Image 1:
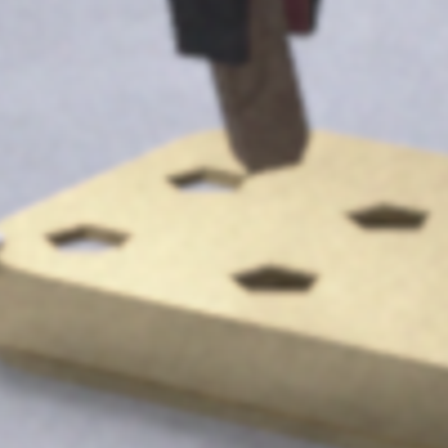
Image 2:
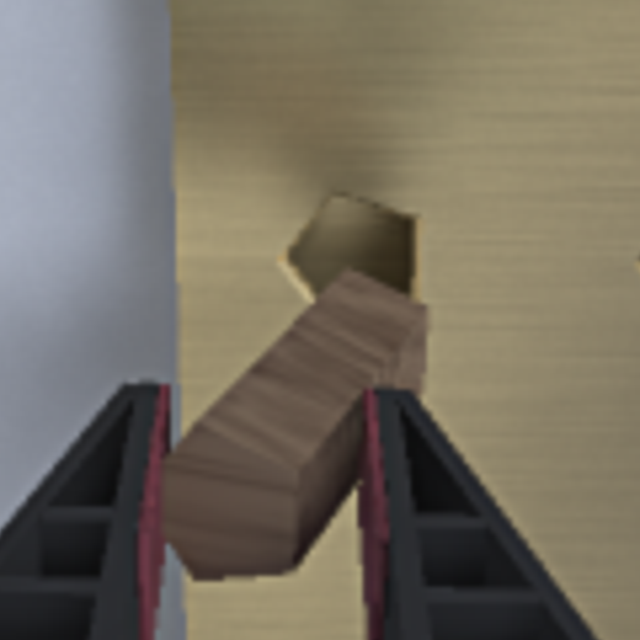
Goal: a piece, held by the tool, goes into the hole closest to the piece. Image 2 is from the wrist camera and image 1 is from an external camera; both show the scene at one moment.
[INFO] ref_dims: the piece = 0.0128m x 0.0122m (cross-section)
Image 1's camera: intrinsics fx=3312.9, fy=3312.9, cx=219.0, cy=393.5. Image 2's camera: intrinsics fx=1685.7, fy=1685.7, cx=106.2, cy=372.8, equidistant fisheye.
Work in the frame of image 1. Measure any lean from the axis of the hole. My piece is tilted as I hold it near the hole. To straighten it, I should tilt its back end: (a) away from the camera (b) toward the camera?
a
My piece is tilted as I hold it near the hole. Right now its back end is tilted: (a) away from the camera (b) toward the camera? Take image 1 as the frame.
b
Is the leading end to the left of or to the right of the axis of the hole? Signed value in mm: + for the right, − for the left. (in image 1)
-0.7
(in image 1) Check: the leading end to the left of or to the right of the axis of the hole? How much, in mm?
left, 0.7 mm
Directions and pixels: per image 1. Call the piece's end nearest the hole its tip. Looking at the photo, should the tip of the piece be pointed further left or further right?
It should be pointed further left.
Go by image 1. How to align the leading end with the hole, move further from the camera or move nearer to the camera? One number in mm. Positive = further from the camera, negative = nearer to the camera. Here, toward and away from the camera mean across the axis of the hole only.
-0.5
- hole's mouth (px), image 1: (275, 279)
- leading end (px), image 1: (272, 151)
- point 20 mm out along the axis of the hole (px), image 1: (277, 156)
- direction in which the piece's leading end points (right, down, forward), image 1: [0.21, 0.78, 0.60]
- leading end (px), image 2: (366, 340)
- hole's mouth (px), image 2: (356, 262)
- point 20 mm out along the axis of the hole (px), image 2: (366, 346)
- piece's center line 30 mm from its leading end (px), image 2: (243, 485)
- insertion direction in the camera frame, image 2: [0.09, -0.43, 0.90]
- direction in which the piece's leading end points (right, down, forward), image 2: [0.43, -0.37, 0.83]
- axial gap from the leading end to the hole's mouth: 20.6 mm
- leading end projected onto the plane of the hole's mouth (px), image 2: (357, 254)
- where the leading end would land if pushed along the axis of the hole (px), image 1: (270, 278)
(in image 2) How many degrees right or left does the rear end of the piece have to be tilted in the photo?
19° right.
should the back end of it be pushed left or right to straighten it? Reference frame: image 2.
right
